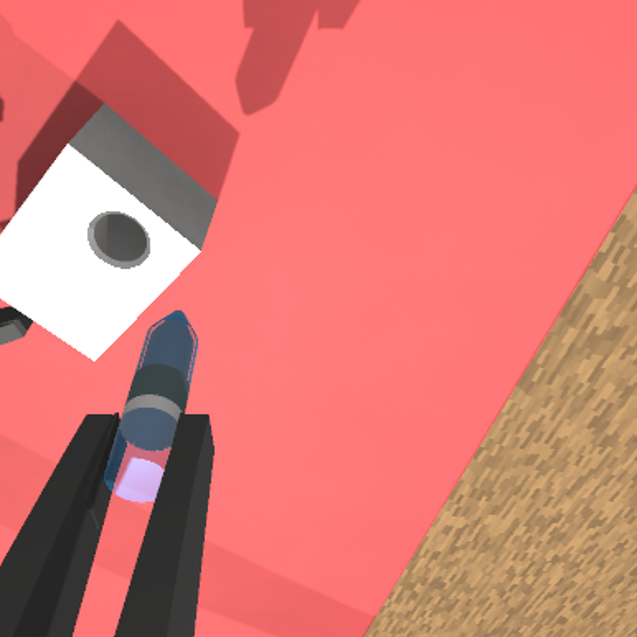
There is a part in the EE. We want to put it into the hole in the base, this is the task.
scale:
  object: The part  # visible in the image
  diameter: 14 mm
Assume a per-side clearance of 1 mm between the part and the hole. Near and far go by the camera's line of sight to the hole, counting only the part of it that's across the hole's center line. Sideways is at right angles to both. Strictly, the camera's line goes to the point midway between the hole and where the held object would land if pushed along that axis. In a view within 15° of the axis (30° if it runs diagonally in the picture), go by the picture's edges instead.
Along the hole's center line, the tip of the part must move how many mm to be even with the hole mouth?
23.9 mm
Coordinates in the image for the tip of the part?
[178, 315]
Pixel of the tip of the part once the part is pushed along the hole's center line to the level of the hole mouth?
[193, 273]
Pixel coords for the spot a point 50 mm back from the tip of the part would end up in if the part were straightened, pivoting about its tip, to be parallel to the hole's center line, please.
[137, 434]
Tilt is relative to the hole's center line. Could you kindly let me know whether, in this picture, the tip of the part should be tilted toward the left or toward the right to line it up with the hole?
The tip should be tilted toward the right.
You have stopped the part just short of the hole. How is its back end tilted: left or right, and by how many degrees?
Right, 3°
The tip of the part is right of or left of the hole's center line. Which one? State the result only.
right
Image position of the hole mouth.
[119, 240]
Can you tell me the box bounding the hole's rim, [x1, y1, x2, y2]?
[92, 216, 145, 264]
